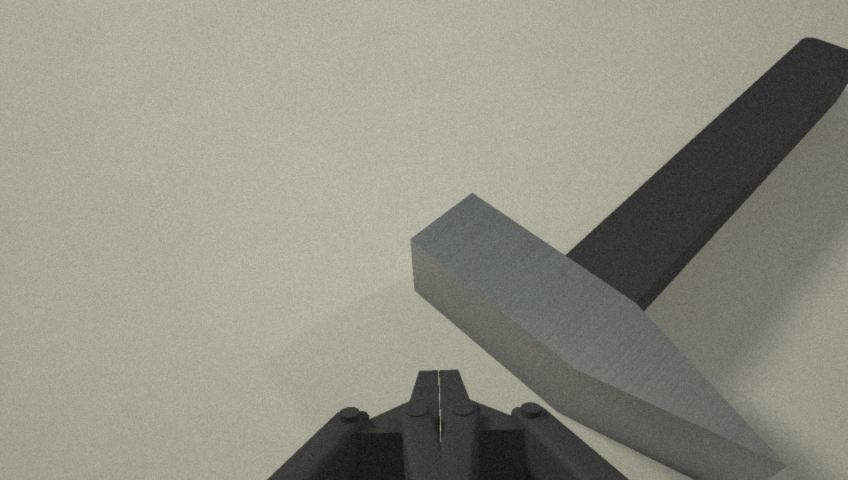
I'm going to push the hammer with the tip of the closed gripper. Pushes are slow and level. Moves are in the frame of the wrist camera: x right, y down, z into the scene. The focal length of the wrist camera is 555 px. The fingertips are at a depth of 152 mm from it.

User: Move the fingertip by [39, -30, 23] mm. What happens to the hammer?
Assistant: It slides along with almost no turn.
